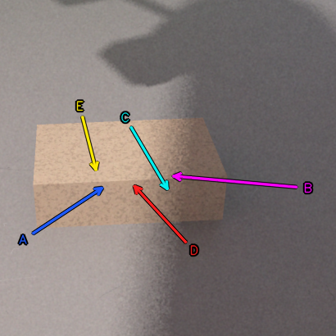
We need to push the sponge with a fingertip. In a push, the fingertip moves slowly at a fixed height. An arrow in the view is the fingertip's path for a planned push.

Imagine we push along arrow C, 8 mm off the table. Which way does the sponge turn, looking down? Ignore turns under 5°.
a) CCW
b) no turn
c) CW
c
